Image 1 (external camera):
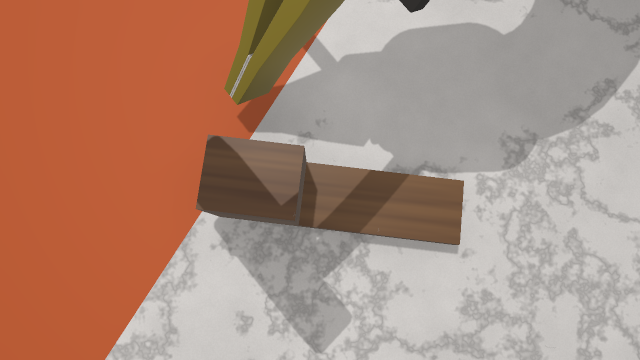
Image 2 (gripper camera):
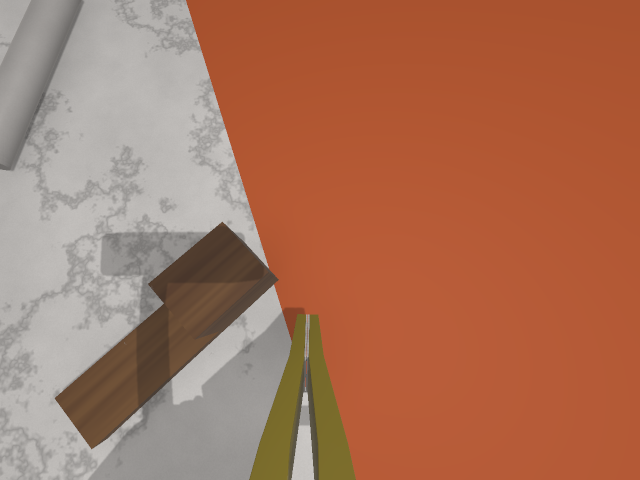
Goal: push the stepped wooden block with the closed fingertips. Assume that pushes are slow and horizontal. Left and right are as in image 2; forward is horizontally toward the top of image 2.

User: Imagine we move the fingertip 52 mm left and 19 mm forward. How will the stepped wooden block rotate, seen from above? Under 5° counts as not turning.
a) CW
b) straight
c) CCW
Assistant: c

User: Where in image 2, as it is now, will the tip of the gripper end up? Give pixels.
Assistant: (215, 295)

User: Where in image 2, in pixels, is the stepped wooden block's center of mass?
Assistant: (198, 307)

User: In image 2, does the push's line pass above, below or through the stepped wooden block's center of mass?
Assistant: Above it

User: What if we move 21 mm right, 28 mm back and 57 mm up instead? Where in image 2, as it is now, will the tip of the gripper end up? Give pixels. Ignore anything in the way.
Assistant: (369, 434)

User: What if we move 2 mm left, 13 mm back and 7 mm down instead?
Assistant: (302, 353)

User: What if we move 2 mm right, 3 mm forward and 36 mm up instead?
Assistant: (312, 332)
